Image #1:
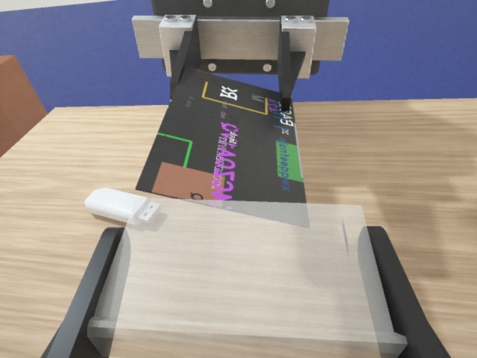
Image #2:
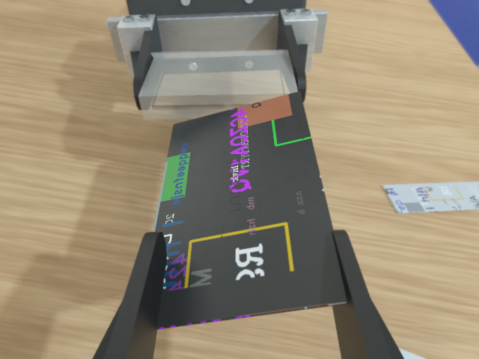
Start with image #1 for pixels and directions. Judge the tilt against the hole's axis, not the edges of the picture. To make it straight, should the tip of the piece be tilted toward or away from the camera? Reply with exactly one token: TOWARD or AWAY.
AWAY
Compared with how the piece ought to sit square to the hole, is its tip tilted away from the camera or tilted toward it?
Toward it
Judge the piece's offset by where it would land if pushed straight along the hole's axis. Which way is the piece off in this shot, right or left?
It's off to the left.
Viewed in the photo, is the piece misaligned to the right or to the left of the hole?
Left
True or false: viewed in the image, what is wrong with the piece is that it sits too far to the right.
False
